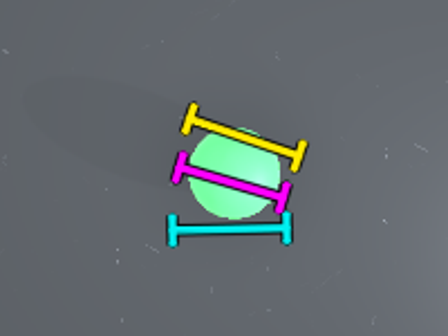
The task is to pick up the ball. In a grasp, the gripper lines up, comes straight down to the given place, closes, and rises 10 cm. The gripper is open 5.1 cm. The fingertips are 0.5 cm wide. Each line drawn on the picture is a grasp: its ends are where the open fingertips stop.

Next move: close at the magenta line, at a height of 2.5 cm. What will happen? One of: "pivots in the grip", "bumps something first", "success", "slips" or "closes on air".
success
